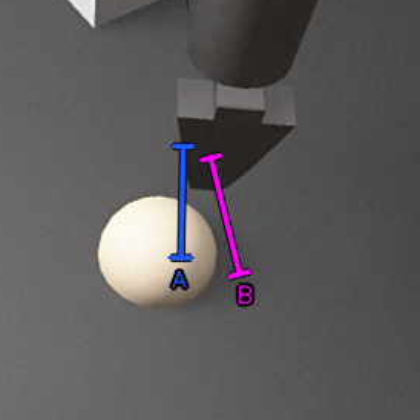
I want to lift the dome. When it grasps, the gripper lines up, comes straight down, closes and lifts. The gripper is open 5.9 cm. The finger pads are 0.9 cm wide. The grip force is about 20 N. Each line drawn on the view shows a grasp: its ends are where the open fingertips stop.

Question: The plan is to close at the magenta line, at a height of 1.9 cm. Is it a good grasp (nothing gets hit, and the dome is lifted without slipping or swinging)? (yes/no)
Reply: no
